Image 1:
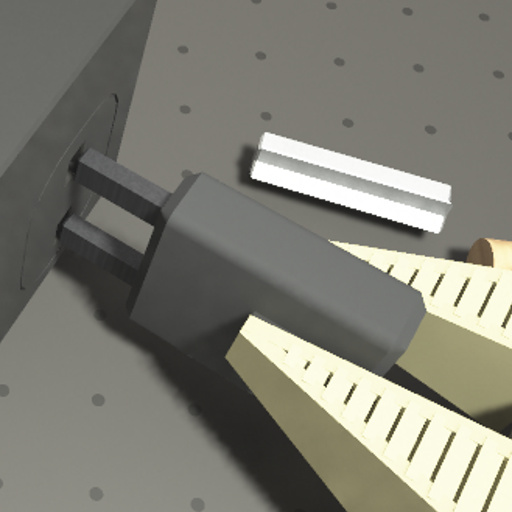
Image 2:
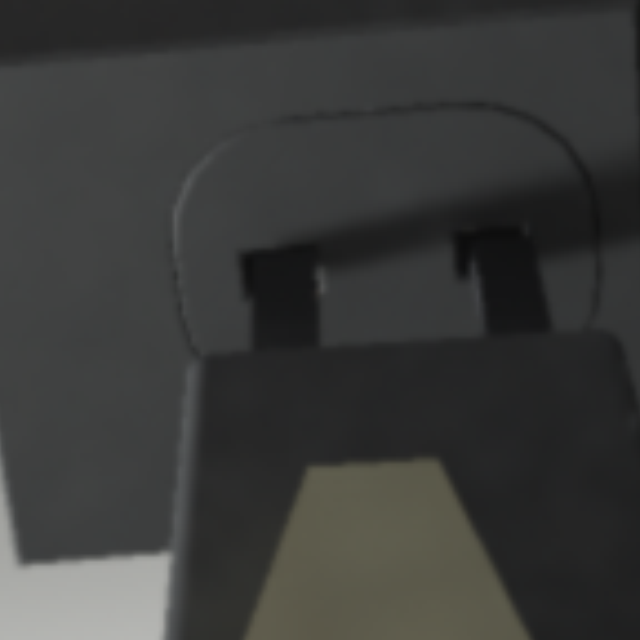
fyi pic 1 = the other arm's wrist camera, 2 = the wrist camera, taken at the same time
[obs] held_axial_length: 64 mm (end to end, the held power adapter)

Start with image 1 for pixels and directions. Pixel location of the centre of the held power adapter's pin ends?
[71, 196]

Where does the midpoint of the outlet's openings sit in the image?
[68, 195]

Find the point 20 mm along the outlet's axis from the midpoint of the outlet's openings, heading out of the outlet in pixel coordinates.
[159, 243]

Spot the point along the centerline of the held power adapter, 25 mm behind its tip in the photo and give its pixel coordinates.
[182, 261]

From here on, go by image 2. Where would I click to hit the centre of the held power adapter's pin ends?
[394, 257]

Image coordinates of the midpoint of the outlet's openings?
[387, 262]

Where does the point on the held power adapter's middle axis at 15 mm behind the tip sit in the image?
[403, 359]

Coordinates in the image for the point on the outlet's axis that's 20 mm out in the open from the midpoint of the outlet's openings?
[395, 394]

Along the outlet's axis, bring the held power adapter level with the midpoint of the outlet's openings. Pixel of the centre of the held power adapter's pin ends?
[393, 255]

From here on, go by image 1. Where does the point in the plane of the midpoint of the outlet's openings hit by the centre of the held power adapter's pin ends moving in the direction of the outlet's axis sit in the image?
[70, 195]

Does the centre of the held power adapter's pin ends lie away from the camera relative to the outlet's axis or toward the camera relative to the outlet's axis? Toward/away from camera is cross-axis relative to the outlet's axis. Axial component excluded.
Away

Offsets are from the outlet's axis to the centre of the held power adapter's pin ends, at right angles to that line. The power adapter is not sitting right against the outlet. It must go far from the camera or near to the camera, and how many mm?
Near to the camera, by 1.1 mm.

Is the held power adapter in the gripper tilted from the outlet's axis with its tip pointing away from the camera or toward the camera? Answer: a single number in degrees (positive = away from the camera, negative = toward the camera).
+1

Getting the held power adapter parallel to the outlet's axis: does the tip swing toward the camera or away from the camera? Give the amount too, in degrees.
1 deg toward

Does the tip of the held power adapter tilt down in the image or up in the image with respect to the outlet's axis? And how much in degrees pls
3 deg up

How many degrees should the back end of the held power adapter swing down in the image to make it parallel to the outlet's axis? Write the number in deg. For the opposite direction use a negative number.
-3

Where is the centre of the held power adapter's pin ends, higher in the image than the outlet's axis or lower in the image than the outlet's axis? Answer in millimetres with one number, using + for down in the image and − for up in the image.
-0.3

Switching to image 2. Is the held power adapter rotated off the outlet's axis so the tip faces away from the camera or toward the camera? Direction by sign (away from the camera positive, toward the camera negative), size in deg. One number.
-3

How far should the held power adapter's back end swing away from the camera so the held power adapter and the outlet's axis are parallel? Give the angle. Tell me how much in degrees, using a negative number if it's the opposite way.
-3
